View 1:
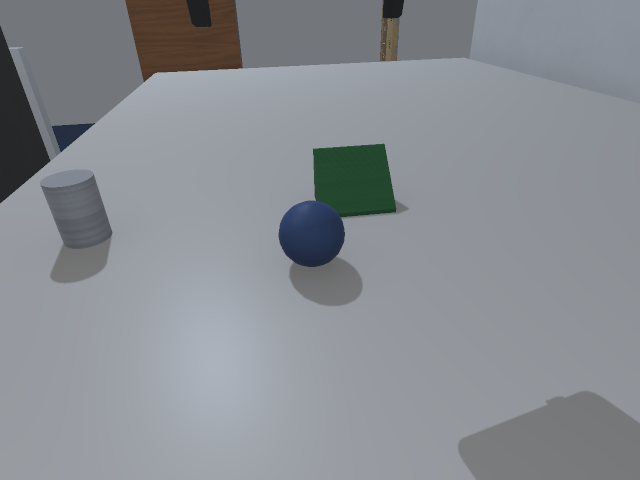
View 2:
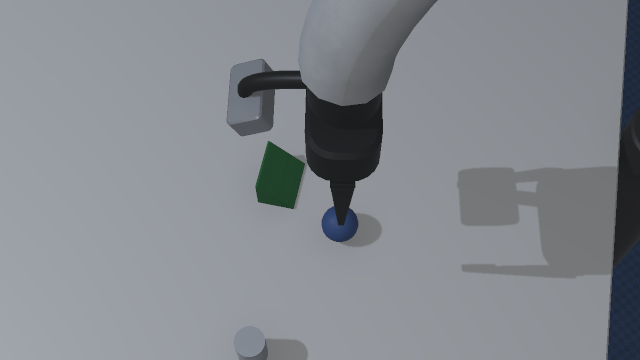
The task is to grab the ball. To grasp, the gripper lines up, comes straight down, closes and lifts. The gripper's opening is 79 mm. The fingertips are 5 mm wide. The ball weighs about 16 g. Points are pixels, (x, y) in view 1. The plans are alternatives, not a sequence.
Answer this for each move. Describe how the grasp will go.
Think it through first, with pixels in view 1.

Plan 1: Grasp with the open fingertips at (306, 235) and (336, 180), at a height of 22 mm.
Way in: a finger hits the ball at (307, 214).
Answer: A finger hits the ball on the way in.

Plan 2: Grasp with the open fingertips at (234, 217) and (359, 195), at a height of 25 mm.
Way in: clear.
Between the pads: nothing. They close 5 mm to the side of it.
Answer: The fingers miss it, and close on air.
